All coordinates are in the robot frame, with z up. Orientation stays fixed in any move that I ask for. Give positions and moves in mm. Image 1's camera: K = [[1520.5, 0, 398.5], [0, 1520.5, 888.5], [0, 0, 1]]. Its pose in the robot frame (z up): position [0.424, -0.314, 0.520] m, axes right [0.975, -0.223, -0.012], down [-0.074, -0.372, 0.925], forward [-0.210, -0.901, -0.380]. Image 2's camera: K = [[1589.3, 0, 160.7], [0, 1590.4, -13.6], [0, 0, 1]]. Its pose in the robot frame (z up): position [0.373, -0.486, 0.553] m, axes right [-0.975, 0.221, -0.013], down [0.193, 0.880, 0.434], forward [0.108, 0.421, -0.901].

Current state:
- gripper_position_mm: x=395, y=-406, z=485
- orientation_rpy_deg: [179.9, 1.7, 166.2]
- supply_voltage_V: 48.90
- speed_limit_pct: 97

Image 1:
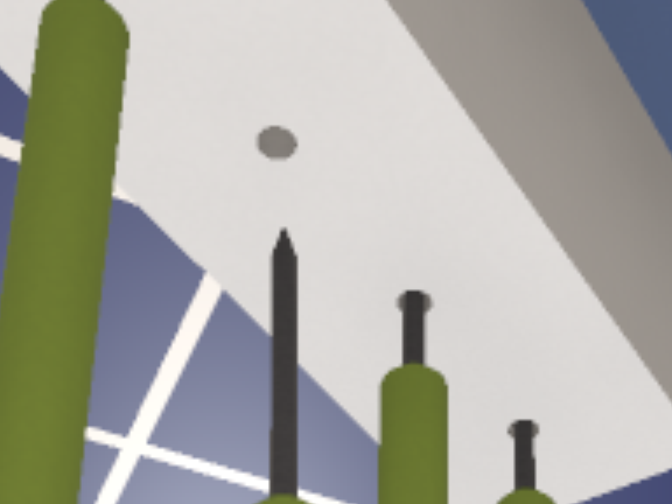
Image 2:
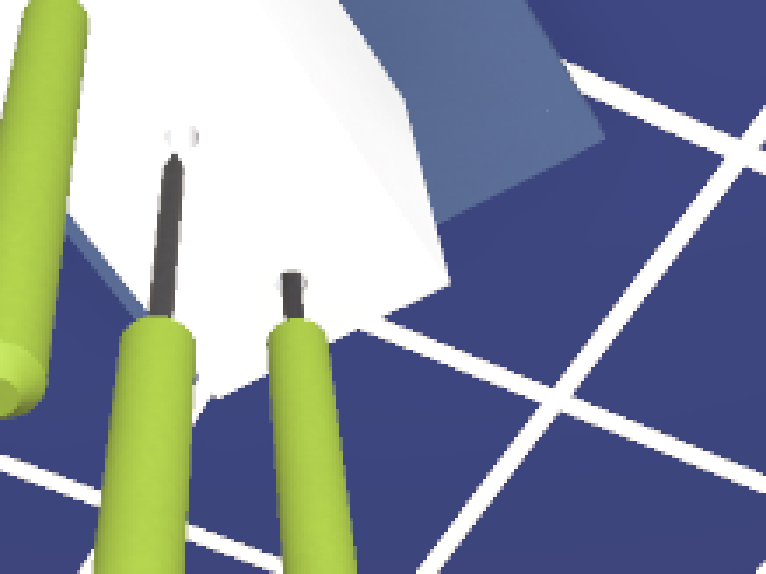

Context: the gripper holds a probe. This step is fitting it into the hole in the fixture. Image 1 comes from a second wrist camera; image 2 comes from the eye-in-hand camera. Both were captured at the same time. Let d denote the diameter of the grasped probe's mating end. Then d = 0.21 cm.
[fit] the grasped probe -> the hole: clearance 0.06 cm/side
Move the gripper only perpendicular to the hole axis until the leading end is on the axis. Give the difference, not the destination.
x=0, y=2, z=0
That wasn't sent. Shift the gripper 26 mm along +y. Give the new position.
x=395, y=-380, z=485
